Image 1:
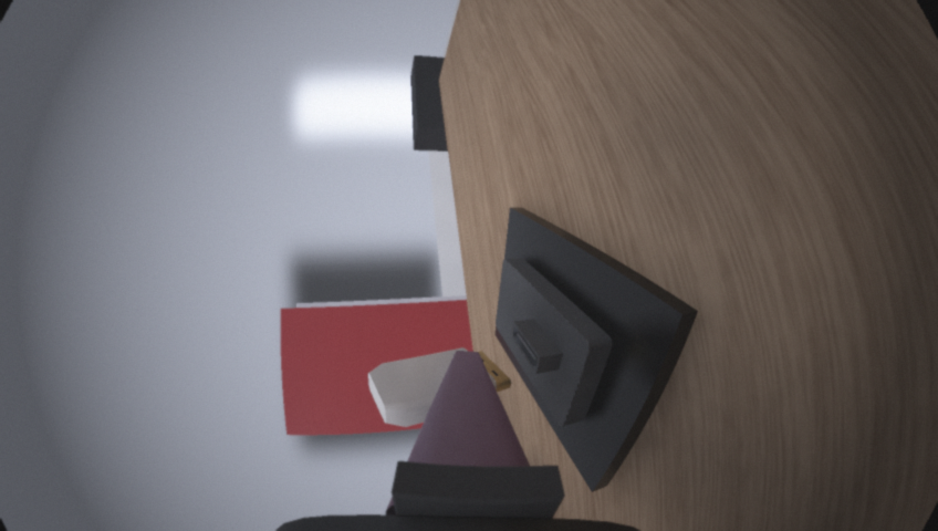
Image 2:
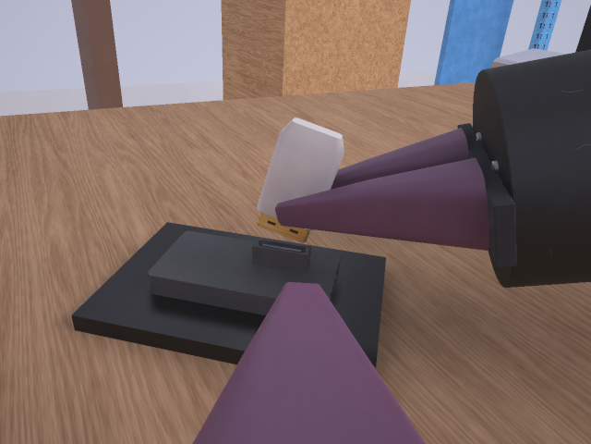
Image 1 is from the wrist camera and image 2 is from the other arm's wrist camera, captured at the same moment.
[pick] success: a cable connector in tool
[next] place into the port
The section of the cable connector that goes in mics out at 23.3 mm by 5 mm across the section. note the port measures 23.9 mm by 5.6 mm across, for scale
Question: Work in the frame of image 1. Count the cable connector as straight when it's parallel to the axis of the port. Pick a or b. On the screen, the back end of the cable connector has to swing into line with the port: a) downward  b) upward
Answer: b
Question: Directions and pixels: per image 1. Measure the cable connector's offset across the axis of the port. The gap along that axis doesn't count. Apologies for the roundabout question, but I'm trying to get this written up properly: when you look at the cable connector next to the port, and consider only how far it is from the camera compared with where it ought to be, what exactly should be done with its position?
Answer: Move it closer to the camera
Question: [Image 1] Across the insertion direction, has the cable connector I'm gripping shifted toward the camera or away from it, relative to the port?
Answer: It has shifted away from the camera.
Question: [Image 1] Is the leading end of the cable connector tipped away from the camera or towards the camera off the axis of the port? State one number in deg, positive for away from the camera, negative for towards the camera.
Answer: 13
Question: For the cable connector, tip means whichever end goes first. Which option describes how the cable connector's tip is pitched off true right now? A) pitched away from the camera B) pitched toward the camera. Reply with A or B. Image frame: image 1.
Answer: A
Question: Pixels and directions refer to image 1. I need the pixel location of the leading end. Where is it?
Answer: (494, 368)
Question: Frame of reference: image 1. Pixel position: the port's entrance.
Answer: (524, 346)
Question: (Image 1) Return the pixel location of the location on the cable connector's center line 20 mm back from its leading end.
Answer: (450, 380)
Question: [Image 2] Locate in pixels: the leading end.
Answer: (281, 232)
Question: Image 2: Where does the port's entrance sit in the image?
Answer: (281, 246)
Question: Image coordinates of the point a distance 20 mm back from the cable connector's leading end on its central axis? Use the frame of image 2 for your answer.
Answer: (295, 192)
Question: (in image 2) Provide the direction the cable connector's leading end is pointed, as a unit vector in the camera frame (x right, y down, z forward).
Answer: [-0.30, 0.84, 0.44]
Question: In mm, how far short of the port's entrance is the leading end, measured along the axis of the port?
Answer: 12.4 mm
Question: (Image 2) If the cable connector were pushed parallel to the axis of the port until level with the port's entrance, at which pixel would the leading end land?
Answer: (280, 256)
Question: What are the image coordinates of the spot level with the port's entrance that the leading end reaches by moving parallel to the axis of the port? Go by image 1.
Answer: (522, 364)
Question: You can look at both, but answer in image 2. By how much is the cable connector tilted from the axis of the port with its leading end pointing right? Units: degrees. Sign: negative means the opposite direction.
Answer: -15
